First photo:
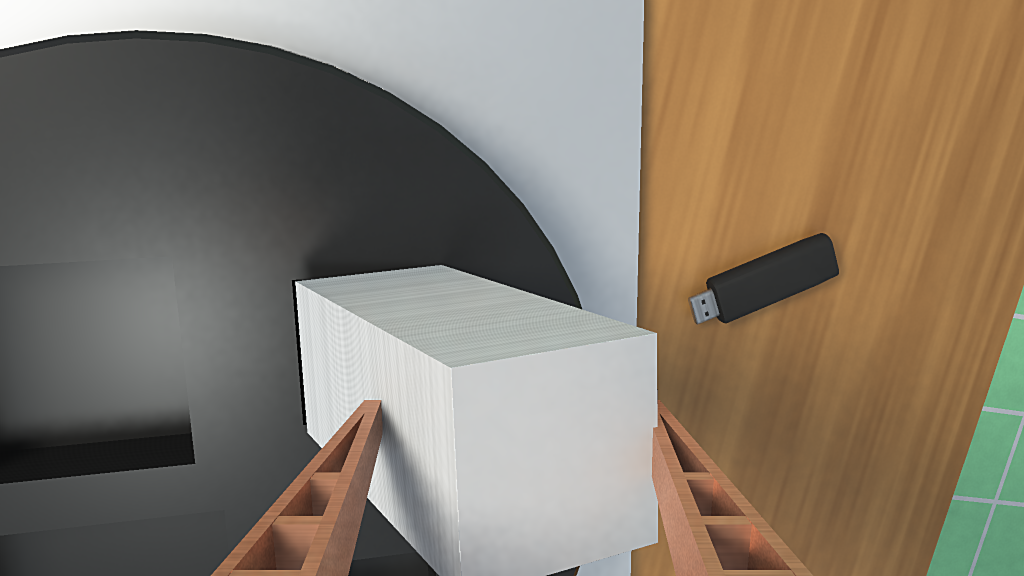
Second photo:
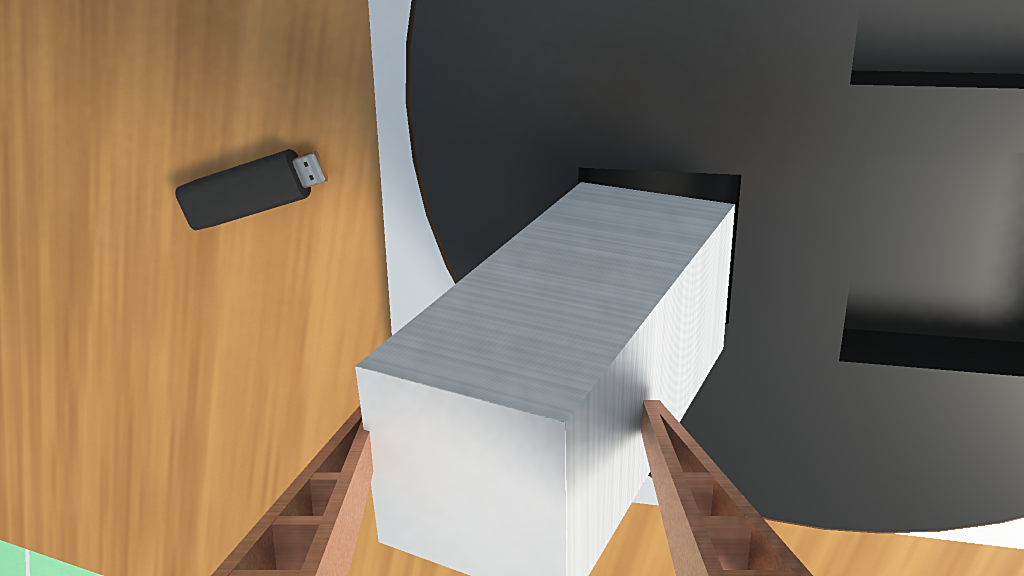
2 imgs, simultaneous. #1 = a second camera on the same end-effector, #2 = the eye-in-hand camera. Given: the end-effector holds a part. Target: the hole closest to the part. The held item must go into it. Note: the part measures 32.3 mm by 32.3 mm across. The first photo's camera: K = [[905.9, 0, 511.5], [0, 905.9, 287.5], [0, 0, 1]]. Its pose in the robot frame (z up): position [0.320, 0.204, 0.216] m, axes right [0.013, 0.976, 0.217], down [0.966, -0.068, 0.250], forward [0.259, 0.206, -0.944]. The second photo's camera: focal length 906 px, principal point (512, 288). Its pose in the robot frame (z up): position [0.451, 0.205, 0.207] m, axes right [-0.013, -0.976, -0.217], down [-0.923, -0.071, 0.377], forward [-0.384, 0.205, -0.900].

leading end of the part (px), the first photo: (375, 346)
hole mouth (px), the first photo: (374, 347)
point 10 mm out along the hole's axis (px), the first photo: (378, 362)
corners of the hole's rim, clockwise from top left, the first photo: (291, 280), (446, 269), (451, 410), (303, 425)
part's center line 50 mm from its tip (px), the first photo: (474, 407)
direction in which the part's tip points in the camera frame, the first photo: [-0.46, -0.15, 0.88]
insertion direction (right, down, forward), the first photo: [-0.22, -0.25, 0.94]
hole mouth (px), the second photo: (654, 247)
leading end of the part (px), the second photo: (652, 265)
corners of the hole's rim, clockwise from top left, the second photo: (578, 167), (741, 174), (728, 324), (576, 312)
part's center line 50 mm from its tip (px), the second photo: (549, 385)
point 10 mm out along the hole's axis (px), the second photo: (651, 263)
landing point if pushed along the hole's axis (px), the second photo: (654, 256)
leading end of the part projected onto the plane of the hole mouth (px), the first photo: (374, 339)
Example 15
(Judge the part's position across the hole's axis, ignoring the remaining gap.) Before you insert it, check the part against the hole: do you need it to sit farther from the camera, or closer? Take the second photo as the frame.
Closer
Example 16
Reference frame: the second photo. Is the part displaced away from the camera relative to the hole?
Yes
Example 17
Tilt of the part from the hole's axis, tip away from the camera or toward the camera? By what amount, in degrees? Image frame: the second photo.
toward, 7 degrees
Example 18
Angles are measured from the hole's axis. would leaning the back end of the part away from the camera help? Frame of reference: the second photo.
no
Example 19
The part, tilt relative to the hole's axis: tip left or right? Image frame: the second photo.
right
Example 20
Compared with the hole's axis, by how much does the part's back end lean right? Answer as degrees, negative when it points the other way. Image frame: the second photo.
-14
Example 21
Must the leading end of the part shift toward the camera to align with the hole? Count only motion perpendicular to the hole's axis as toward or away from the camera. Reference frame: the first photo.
no
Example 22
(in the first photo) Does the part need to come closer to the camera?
No.
